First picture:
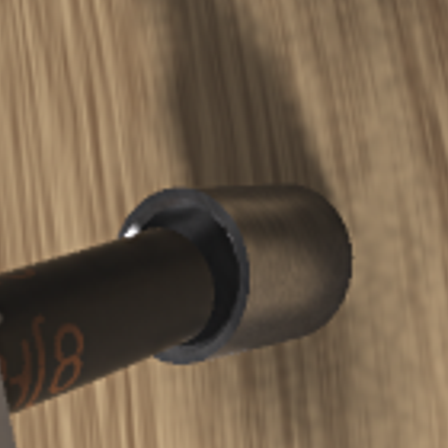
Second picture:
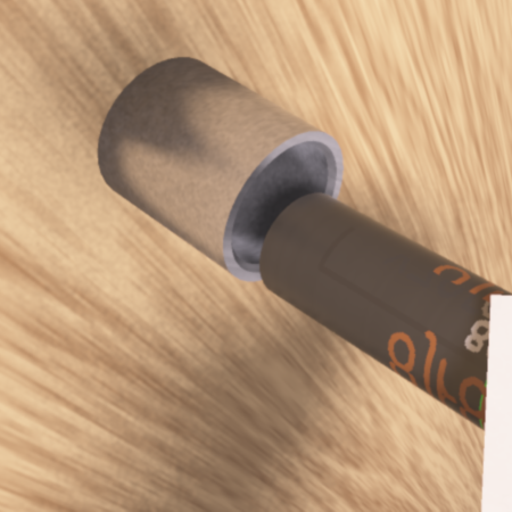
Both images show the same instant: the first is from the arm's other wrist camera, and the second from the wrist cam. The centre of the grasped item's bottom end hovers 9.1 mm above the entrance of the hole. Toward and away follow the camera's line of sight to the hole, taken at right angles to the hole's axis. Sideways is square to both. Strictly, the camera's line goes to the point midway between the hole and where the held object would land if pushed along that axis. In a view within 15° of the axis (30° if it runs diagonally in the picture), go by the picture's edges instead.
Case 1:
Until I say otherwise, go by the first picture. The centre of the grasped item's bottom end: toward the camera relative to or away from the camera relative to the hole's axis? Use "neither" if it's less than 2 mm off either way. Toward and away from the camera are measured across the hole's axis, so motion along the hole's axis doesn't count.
Toward

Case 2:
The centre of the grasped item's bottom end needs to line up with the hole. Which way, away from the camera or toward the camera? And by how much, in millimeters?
4.7 mm away

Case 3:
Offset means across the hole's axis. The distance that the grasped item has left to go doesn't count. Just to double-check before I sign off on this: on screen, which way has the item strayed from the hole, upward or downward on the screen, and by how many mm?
Downward, 1.5 mm

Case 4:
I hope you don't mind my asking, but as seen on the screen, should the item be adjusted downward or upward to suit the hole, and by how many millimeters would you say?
Upward, 1.5 mm

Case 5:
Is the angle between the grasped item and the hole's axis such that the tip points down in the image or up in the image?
Up

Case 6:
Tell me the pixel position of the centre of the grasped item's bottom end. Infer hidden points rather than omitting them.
(164, 286)

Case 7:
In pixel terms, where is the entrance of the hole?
(176, 276)

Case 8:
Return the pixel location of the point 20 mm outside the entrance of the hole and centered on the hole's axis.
(100, 284)

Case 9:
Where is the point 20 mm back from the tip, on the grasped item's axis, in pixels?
(85, 315)

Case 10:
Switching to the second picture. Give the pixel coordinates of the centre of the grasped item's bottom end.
(303, 244)

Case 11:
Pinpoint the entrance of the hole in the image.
(286, 207)

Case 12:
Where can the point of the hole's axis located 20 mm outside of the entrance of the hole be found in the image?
(364, 257)

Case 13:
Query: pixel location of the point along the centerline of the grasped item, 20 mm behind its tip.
(380, 290)

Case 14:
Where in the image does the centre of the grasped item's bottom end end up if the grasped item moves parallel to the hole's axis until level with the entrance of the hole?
(268, 222)

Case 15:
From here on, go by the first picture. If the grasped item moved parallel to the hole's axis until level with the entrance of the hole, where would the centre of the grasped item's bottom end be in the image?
(197, 282)

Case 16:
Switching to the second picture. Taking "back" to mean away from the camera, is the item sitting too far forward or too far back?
too far forward

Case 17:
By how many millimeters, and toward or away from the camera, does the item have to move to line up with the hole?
2.6 mm away from the camera.

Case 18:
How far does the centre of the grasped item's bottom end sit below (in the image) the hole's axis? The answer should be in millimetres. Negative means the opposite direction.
4.2

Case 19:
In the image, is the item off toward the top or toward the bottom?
Bottom
